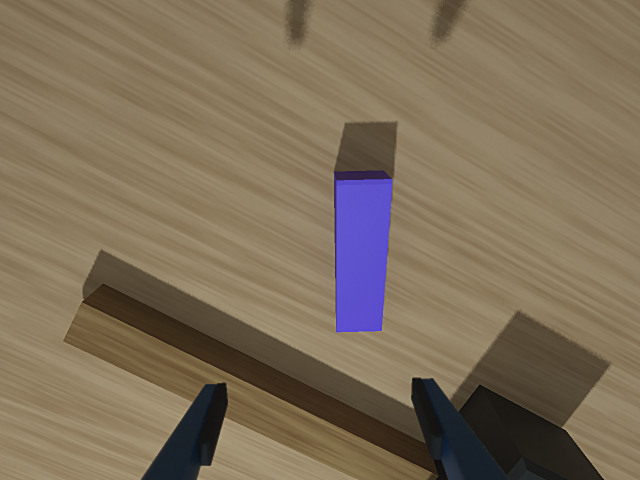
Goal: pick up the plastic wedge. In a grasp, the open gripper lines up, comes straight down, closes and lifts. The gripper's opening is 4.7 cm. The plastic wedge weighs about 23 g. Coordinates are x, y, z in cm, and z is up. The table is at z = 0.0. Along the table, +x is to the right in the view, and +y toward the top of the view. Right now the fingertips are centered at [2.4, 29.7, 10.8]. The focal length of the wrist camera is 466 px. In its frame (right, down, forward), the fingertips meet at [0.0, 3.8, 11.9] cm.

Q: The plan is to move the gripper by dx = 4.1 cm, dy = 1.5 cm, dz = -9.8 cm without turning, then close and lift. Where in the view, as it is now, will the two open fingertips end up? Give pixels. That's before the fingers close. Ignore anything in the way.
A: [355, 232] and [460, 230]

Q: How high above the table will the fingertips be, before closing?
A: 1.0 cm

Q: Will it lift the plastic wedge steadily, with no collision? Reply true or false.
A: false
